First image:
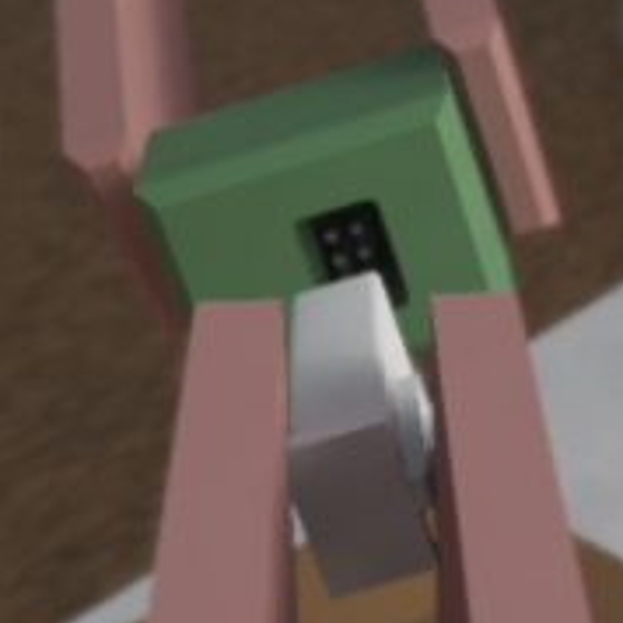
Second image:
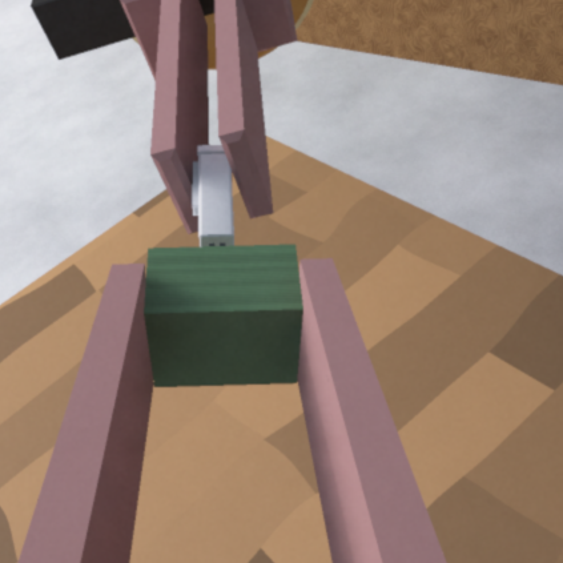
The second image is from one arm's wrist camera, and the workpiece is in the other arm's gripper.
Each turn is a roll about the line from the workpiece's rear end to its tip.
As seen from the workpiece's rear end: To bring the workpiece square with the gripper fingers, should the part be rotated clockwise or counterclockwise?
Clockwise

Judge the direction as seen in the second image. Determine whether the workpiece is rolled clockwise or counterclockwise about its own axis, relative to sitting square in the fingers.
Clockwise

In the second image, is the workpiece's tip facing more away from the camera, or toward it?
Toward

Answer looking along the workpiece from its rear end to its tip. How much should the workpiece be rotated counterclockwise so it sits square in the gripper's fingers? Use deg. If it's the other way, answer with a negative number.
-16
